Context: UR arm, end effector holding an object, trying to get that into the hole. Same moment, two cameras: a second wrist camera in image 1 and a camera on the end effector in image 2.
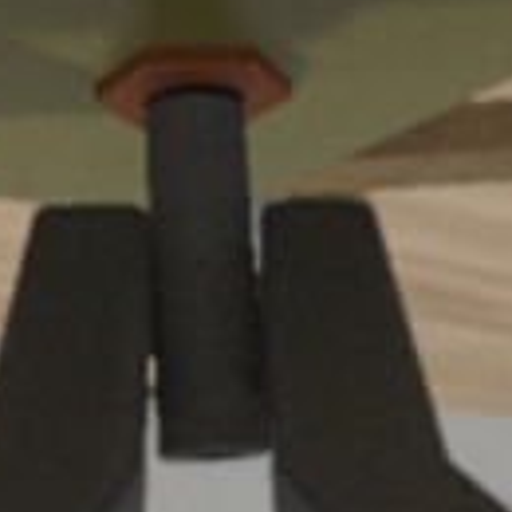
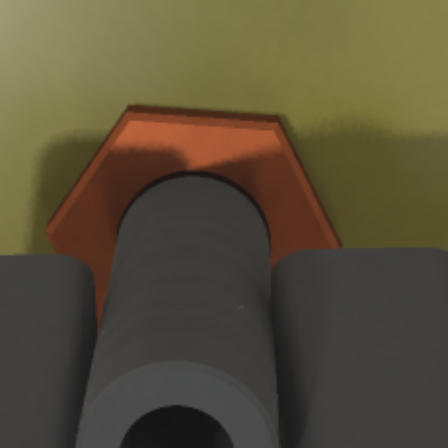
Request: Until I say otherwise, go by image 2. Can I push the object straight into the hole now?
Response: Yes. It's lined up and straight, so push it straight in.
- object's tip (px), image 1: (194, 114)
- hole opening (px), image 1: (194, 102)
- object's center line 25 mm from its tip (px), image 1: (210, 403)
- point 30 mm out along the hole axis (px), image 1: (214, 454)
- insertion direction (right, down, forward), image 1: [-0.06, -0.90, 0.43]
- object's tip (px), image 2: (193, 250)
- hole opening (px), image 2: (193, 245)
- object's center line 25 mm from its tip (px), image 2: (180, 422)
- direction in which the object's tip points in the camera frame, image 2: [0.04, -0.18, 0.98]
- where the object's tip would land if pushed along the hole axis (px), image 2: (193, 244)
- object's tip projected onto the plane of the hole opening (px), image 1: (194, 103)
